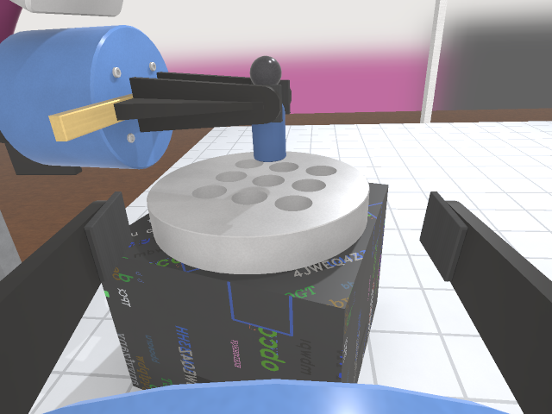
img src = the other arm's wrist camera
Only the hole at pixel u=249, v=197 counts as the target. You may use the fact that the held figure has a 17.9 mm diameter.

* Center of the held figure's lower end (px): x=270, y=157
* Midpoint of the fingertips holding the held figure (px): x=285, y=100
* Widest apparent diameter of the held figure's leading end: 30 px
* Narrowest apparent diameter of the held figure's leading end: 9 px
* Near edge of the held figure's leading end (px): x=270, y=162
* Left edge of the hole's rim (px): x=231, y=198
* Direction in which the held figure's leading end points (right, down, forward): [0.04, 0.90, 0.43]
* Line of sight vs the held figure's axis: 72.4°
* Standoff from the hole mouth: 14.7 mm
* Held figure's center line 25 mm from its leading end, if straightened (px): x=267, y=111
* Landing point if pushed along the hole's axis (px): x=271, y=182

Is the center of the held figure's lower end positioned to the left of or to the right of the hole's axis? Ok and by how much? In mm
12.3 mm right

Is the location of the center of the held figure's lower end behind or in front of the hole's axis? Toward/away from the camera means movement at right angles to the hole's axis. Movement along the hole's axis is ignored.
Behind

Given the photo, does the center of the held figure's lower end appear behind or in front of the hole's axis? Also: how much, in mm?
19.3 mm behind
